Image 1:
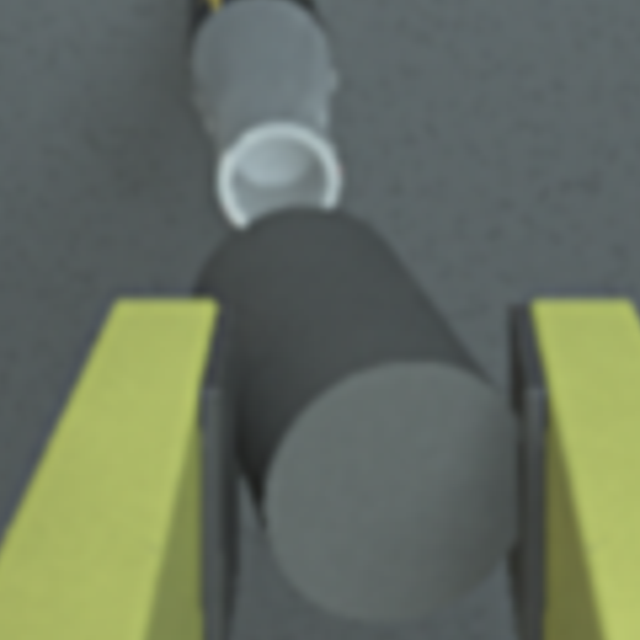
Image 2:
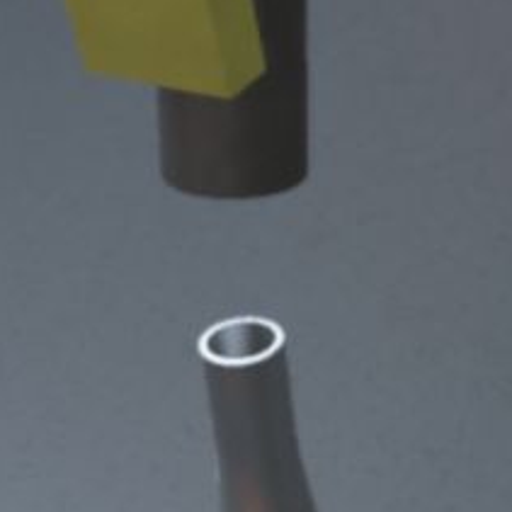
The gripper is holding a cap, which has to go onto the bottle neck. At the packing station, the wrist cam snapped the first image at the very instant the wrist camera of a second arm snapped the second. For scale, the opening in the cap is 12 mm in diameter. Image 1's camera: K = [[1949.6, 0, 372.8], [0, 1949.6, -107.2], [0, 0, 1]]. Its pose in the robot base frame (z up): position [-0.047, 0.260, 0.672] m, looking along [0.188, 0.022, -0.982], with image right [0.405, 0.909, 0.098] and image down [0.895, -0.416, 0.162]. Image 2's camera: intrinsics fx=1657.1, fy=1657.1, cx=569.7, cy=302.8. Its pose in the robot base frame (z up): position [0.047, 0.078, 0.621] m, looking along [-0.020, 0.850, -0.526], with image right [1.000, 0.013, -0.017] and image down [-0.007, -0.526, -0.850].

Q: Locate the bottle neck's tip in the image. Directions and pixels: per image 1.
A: (279, 183)
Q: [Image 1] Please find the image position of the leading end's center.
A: (298, 310)
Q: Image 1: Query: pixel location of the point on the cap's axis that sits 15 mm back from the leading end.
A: (345, 394)
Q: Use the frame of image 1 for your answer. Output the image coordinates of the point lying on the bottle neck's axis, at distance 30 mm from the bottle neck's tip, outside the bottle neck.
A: (301, 315)
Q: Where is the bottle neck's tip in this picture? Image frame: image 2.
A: (241, 340)
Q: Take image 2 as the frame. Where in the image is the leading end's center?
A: (235, 174)
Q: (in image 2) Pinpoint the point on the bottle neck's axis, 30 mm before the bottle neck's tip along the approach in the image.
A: (208, 115)
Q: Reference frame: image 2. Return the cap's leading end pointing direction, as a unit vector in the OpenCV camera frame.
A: [-0.05, 0.91, 0.41]
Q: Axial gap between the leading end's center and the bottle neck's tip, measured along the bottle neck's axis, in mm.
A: 23 mm
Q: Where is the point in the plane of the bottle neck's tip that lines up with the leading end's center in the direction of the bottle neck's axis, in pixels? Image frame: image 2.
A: (258, 343)
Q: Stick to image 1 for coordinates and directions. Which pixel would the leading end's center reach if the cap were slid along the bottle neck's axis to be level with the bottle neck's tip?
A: (282, 210)
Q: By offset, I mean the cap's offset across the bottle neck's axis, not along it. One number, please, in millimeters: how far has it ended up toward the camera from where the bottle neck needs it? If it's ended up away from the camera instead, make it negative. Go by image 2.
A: +1 mm
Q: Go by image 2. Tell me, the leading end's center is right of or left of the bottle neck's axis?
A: Right
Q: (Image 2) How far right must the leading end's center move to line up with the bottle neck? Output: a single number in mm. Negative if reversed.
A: -2
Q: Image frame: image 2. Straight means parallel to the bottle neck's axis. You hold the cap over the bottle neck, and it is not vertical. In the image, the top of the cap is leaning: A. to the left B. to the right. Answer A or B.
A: B
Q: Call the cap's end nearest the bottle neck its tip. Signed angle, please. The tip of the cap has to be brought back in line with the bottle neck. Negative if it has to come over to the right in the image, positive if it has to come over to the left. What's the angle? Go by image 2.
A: -6°
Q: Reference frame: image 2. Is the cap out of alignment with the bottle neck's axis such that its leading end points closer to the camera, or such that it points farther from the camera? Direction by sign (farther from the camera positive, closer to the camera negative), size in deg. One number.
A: -6
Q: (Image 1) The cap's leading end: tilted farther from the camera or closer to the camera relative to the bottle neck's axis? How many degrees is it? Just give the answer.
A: 2° closer
